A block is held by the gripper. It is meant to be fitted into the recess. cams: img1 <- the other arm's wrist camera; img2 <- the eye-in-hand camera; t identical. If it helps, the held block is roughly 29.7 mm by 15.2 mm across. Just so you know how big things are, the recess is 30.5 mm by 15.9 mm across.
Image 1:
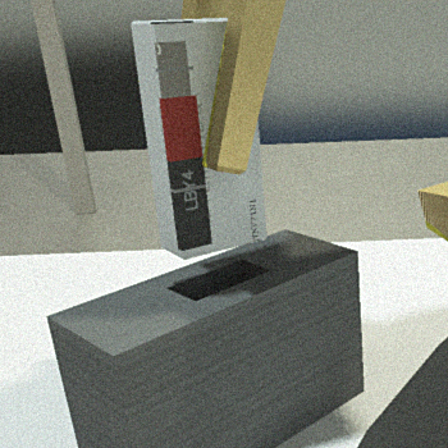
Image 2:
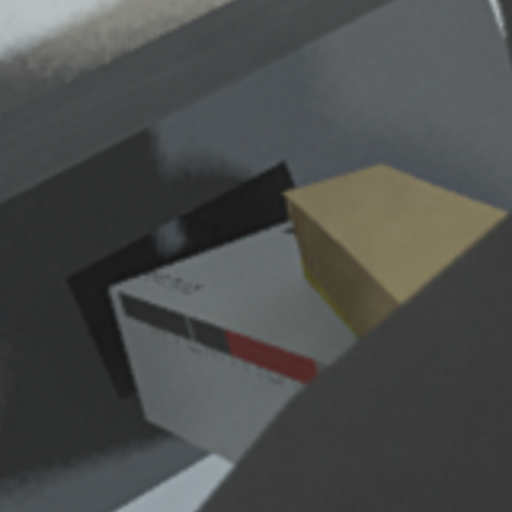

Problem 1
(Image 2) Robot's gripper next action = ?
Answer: Roll the block 8 degrees counterclockwise, as seen from its back end. Shift the block 0.2 cm up in the image. Then push it straight in.

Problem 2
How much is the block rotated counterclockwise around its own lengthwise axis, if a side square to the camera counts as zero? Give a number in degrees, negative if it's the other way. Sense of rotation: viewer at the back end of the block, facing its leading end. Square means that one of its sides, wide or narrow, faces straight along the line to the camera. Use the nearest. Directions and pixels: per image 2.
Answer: 35
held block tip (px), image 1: (215, 244)
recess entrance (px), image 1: (220, 279)
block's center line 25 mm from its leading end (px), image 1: (207, 167)
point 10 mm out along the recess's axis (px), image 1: (216, 250)
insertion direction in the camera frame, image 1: [0.03, 0.91, 0.40]
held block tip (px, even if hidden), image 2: (246, 307)
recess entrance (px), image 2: (204, 279)
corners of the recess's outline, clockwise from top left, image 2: (65, 278), (284, 160), (333, 280), (120, 401)
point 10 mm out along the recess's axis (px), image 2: (242, 287)
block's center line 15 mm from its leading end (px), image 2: (309, 327)
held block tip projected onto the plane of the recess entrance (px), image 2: (202, 296)
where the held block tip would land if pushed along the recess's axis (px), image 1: (219, 276)
